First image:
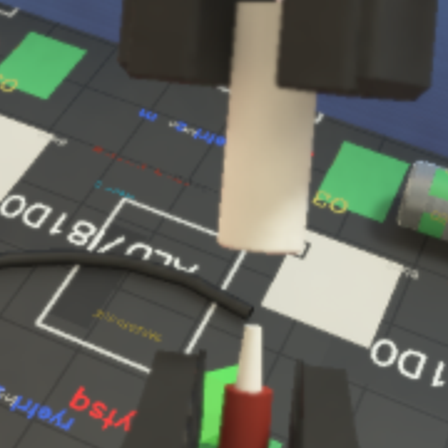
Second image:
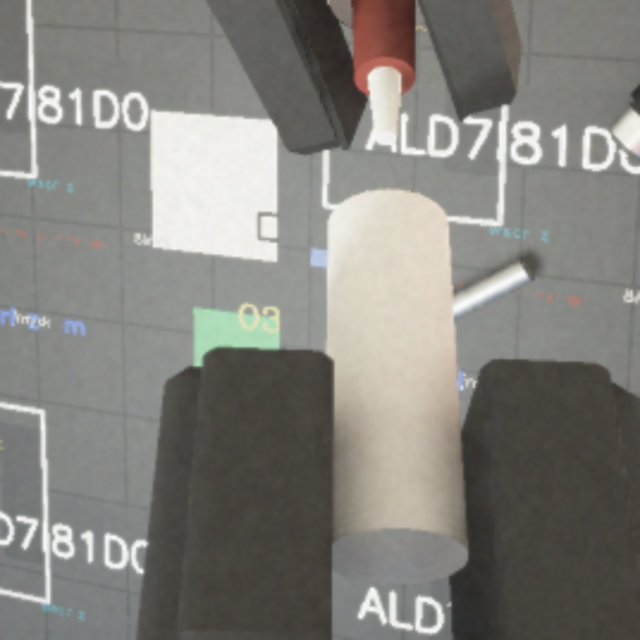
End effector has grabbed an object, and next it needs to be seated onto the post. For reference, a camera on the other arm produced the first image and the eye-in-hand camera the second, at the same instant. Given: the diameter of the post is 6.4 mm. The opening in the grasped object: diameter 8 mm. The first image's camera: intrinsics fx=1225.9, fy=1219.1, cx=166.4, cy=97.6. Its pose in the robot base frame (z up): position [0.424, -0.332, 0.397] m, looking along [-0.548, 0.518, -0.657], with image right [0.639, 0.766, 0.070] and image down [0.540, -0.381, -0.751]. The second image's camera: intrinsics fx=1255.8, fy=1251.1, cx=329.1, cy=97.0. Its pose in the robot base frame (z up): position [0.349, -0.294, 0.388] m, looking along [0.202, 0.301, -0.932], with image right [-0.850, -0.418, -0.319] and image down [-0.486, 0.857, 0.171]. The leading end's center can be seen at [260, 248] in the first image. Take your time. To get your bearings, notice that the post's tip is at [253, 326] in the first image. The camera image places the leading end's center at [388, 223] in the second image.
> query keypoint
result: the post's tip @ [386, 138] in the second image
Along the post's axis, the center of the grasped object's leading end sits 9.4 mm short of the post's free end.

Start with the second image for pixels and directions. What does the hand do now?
It's lined up and straight, so push it straight on.
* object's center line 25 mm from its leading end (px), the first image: [277, 39]
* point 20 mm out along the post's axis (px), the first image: [267, 159]
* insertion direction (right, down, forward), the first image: [-0.08, 1.00, -0.01]
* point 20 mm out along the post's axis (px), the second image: [390, 330]
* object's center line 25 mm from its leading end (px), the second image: [394, 504]
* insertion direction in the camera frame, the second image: [0.01, -0.75, 0.66]
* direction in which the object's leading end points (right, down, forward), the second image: [0.01, -0.75, 0.66]
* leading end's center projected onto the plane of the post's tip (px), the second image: [386, 138]
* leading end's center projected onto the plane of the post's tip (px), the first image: [253, 326]
